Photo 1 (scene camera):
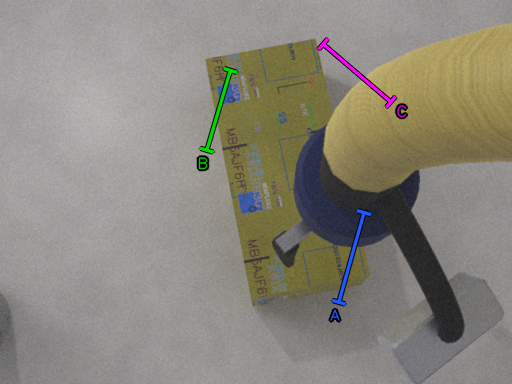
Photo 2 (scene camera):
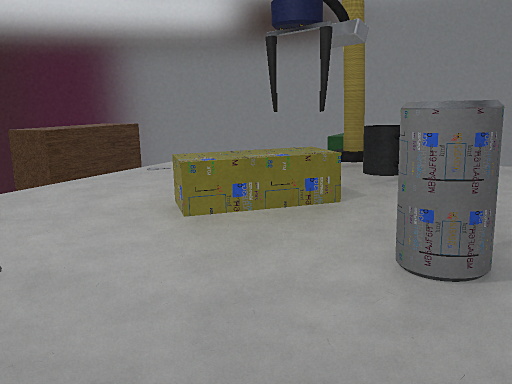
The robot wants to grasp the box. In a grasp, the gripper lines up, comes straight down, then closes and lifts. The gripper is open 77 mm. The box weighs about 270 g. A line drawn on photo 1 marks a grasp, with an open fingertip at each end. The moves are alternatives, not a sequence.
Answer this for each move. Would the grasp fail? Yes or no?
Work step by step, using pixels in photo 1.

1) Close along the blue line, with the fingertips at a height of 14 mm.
Open fingertips: (338, 302) and (364, 212)
Way in: clear.
The fingers overlap it by 48 mm from their tips.
They meet a corner or a slope.
That's too steep for friction to hold.
Answer: Yes

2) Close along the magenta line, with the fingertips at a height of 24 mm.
Open fingertips: (323, 44) and (390, 101)
Way in: clear.
Between the pads: nothing. They close 13 mm to the side of it.
Answer: Yes
